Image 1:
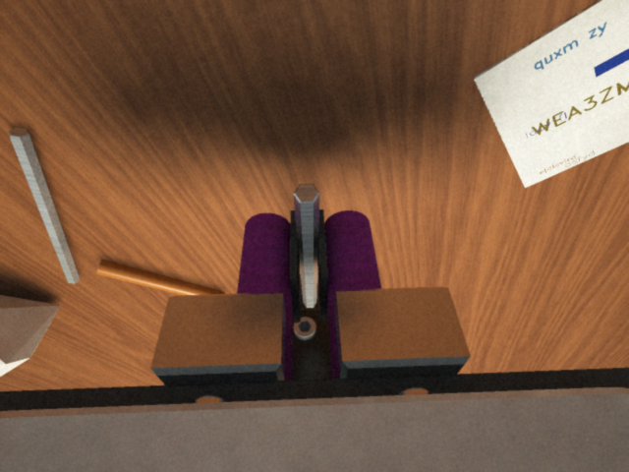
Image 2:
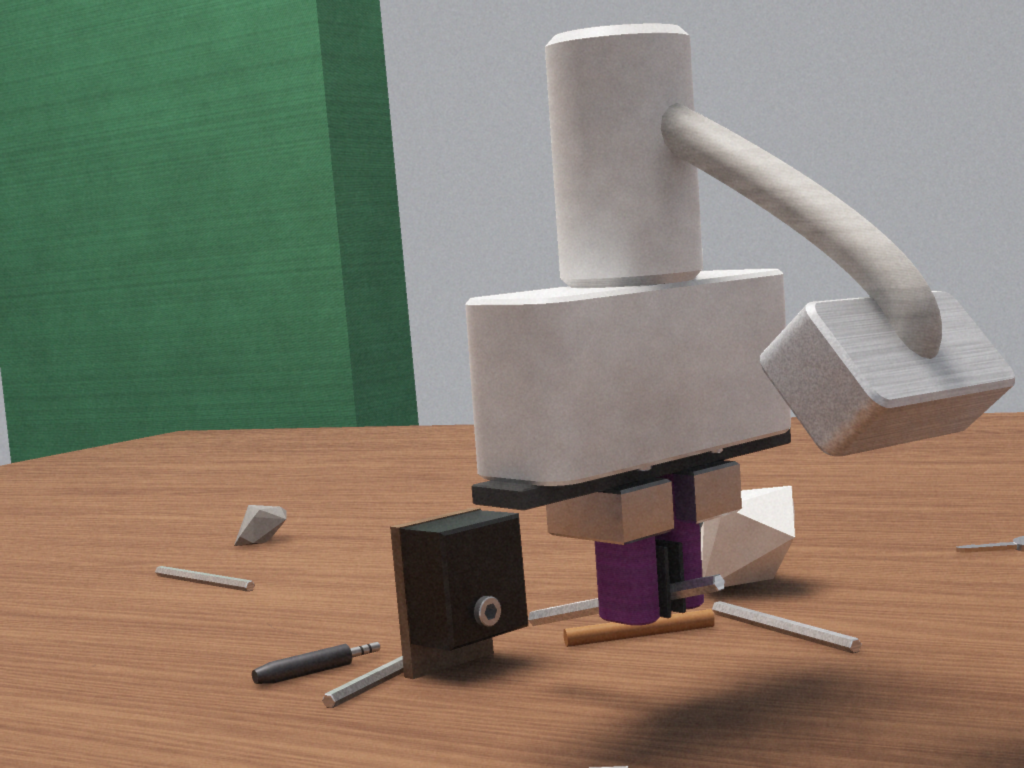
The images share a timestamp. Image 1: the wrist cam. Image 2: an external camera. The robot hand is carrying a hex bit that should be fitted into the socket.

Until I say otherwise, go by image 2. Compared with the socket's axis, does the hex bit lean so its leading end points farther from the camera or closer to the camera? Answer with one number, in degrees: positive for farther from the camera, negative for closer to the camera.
4
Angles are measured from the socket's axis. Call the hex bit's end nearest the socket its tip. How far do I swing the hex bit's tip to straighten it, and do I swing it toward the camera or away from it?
4°, toward the camera
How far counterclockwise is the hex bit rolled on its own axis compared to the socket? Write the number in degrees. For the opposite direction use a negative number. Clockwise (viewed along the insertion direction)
0
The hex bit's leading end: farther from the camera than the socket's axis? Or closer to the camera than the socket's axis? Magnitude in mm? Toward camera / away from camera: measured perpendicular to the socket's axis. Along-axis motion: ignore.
2.8 mm closer
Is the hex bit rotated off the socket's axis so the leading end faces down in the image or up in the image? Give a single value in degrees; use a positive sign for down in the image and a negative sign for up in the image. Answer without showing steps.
13
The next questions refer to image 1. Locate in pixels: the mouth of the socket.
(304, 326)
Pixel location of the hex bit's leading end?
(309, 302)
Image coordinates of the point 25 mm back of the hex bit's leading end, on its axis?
(309, 283)
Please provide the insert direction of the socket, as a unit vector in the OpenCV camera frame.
[0.00, 0.63, 0.78]
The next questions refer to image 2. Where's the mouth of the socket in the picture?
(490, 611)
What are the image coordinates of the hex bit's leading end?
(533, 618)
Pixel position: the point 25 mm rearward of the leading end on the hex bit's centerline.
(583, 608)
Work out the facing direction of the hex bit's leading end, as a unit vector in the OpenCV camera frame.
[-0.65, 0.24, 0.72]
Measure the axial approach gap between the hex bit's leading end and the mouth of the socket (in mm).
24.2
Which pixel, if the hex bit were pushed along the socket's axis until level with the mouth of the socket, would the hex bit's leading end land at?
(485, 611)
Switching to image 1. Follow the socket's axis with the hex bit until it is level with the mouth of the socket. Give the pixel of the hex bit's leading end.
(310, 327)
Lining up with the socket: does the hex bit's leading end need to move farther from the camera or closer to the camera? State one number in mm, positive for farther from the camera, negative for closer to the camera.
0.8
